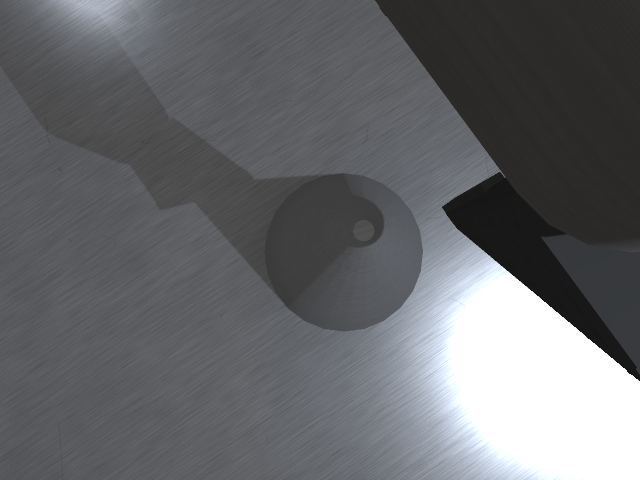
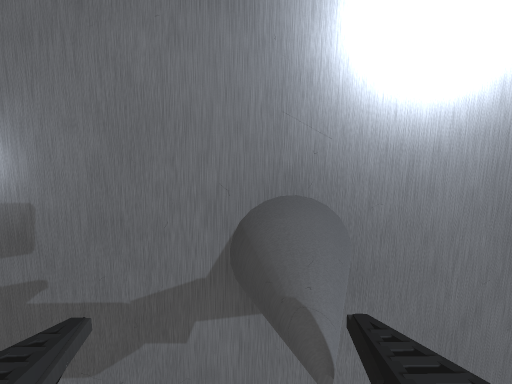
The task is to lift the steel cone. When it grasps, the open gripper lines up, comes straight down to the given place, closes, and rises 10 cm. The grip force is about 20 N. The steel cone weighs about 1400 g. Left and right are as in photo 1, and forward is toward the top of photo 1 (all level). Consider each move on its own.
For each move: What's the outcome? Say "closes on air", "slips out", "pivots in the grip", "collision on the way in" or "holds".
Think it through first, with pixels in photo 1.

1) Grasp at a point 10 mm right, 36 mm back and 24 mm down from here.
Open fingertips: [304, 111] and [465, 337]
Their height above the table: 90 mm
Way in: clear.
The fingers overlap it by 11 mm from their tips.
They meet a corner or a slope.
That's too steep for friction to hold.
Answer: slips out

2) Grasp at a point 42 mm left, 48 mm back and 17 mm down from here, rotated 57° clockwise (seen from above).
Open fingertips: [141, 400] and [252, 129]
Their height above the table: 97 mm
Way in: clear.
Between the pads: nothing. They close 29 mm to the side of it.
Answer: closes on air
